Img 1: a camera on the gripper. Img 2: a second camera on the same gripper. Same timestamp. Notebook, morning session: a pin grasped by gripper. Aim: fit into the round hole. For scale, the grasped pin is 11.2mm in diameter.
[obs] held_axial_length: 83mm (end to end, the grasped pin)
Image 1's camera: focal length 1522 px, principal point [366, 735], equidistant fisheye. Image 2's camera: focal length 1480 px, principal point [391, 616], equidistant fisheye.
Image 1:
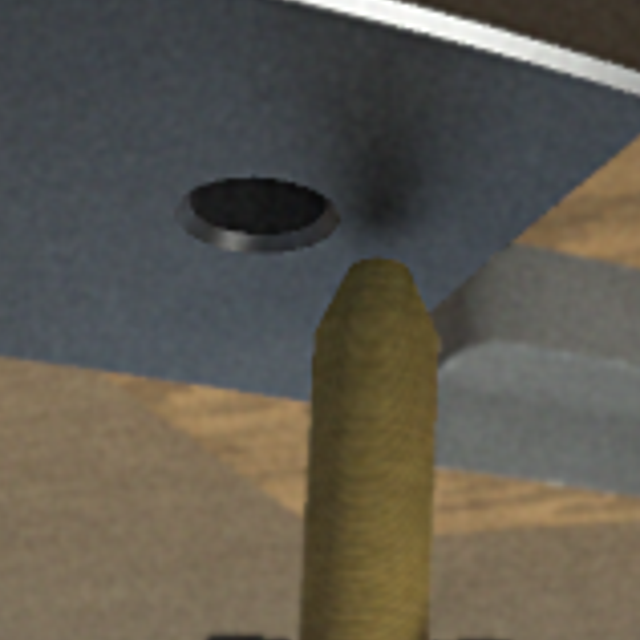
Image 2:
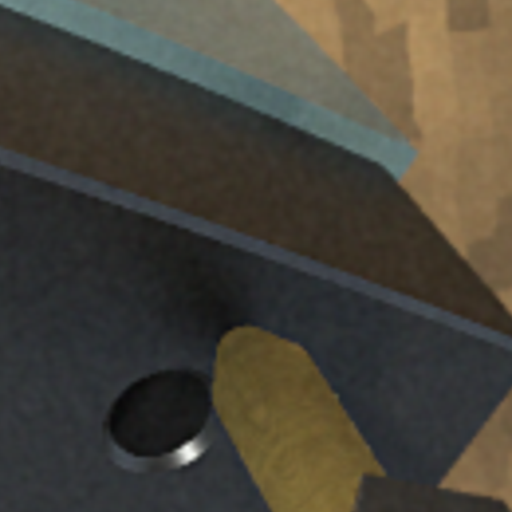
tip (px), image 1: [379, 271]
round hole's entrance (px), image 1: [257, 216]
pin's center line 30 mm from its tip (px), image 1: [365, 589]
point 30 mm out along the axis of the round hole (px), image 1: [240, 543]
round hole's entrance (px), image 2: [164, 421]
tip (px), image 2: [241, 347]
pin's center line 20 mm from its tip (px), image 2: [312, 466]
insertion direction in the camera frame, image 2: [-0.42, -0.69, 0.59]
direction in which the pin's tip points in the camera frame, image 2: [-0.41, -0.70, 0.58]
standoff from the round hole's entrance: 2.1 mm
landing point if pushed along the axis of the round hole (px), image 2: [234, 336]
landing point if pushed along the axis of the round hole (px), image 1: [379, 251]

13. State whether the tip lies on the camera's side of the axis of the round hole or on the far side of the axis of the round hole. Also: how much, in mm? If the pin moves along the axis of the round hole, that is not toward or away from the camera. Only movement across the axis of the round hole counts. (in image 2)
camera's side, 5.8 mm

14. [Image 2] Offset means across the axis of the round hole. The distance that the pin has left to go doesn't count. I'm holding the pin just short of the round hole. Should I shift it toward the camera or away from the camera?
I should shift it away from the camera.
